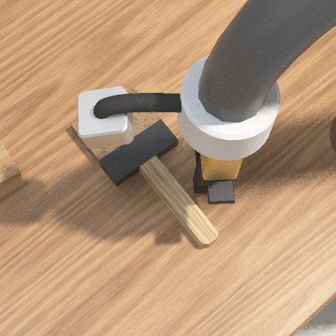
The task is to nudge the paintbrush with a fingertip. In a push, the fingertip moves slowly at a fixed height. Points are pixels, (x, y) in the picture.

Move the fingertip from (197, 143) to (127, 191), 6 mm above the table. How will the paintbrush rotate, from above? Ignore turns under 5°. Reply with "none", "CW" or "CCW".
CW

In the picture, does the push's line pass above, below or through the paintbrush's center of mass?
Below it

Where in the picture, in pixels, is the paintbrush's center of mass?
(141, 155)

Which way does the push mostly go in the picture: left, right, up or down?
left
